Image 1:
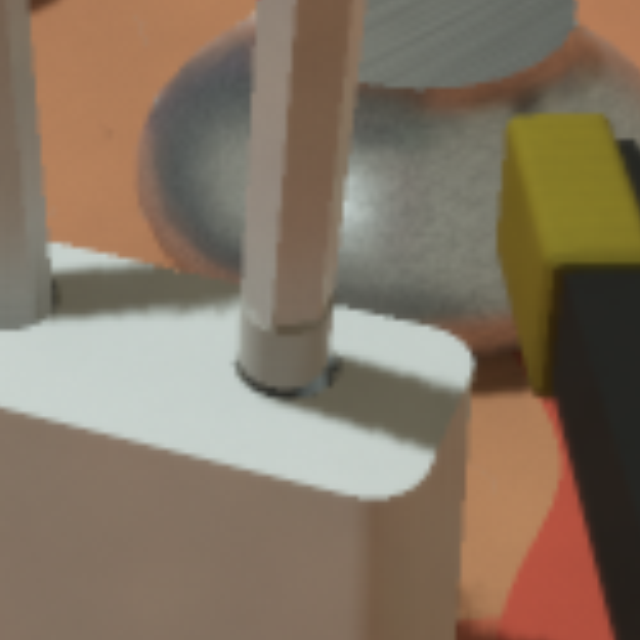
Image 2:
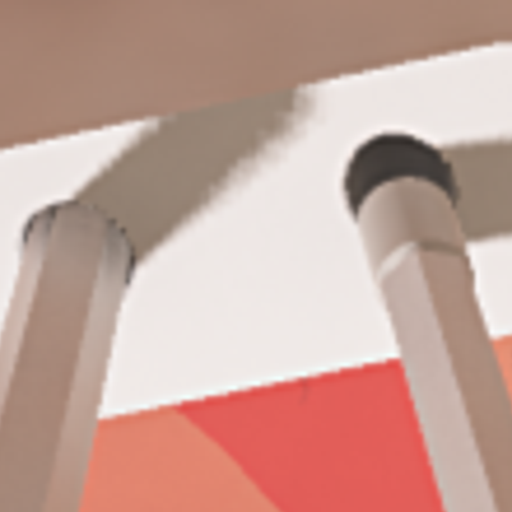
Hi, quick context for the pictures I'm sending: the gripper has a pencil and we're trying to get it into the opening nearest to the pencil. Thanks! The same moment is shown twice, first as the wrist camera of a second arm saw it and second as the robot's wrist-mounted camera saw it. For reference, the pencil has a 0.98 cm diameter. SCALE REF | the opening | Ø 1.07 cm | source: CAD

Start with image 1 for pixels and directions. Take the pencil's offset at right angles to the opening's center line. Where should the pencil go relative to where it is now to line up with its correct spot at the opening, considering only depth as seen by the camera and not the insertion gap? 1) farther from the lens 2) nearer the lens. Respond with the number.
1
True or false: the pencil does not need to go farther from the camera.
False
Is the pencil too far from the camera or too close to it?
Too close to the camera, by 1.6 mm.
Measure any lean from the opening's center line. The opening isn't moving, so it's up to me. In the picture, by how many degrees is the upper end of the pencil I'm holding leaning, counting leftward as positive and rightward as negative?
-3°
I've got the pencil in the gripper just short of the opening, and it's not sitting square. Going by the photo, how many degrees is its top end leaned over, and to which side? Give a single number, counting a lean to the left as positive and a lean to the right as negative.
-3°
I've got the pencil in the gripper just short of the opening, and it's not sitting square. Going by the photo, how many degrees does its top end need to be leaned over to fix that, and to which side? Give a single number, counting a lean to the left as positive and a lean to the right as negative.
3°
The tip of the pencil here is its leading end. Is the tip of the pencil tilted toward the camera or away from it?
away
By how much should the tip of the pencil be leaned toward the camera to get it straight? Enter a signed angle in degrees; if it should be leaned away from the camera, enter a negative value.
15°
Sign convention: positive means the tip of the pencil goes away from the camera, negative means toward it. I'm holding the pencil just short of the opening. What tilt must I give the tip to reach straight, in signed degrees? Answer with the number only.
-15
